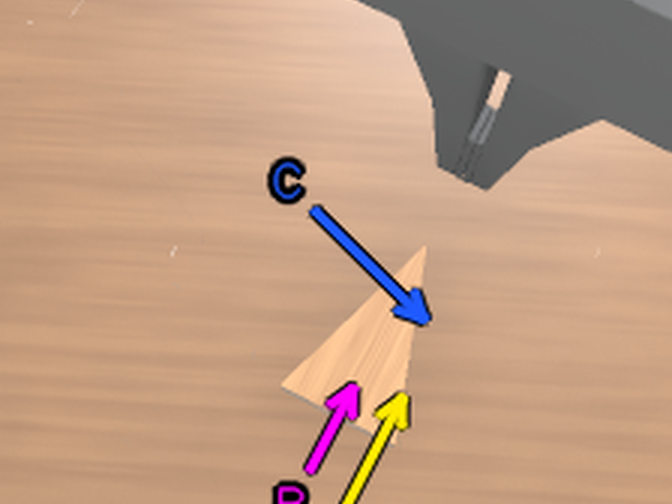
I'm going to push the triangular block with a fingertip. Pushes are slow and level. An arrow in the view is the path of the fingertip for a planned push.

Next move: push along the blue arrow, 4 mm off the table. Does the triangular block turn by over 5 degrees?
Yes
